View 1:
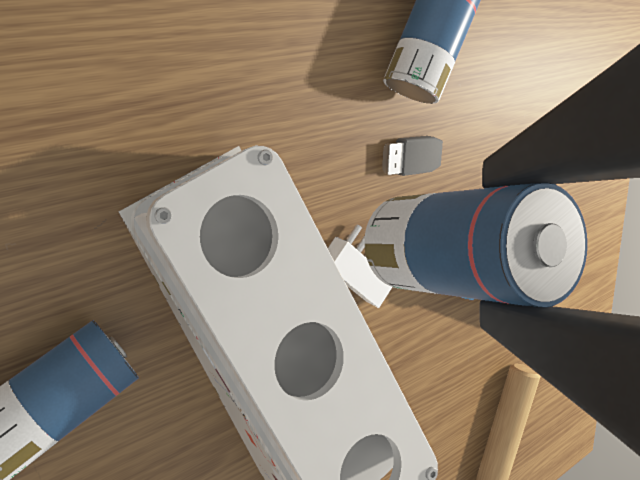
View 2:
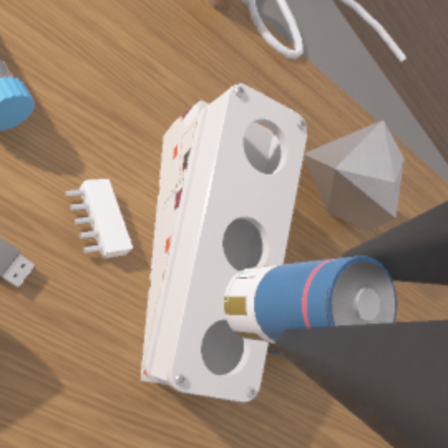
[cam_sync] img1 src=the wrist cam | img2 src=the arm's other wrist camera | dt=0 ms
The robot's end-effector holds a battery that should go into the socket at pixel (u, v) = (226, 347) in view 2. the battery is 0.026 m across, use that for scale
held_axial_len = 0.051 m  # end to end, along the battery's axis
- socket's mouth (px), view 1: [240, 236]
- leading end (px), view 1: [402, 242]
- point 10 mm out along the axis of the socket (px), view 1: [251, 236]
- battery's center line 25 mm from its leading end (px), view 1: [463, 243]
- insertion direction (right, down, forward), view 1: [-0.48, -0.01, 0.88]
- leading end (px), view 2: [253, 303]
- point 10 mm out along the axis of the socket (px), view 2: [237, 349]
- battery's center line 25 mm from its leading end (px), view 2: [300, 304]
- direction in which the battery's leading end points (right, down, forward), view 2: [-0.45, 0.00, 0.89]
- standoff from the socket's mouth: 50.3 mm
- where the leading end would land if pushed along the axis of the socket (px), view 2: [189, 303]
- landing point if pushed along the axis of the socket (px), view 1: [317, 240]
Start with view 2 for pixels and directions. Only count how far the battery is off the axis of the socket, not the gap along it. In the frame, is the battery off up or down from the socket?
up
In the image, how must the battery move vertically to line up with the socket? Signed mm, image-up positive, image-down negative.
-19.2 mm
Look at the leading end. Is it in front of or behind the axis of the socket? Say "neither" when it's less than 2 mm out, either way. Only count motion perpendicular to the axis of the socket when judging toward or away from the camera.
in front
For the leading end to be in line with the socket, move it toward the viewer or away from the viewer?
away
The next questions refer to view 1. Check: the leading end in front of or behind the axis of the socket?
behind
